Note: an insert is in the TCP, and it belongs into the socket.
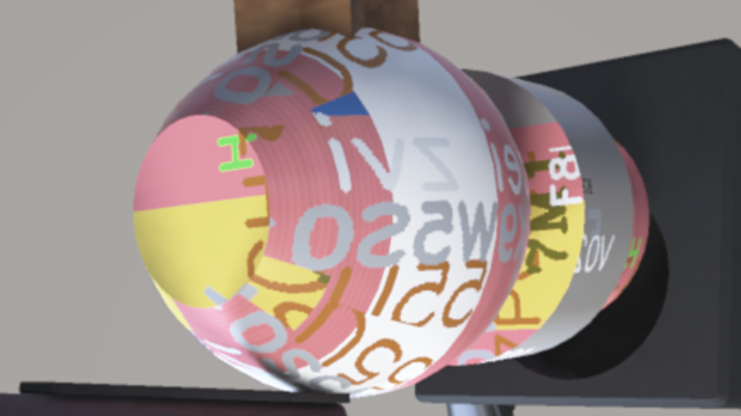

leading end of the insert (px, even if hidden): (556, 223)
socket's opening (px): (571, 279)
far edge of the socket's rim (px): (488, 254)
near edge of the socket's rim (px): (663, 306)
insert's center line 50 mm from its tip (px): (341, 217)
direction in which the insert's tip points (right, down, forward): [0.60, -0.12, 0.79]
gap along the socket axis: 8 mm
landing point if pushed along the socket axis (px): (580, 231)
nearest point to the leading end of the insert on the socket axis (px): (547, 273)
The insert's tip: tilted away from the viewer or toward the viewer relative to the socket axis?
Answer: away
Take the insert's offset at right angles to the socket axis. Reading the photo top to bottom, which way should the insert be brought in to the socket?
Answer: Toward the bottom
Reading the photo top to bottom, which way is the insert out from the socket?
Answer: Toward the top
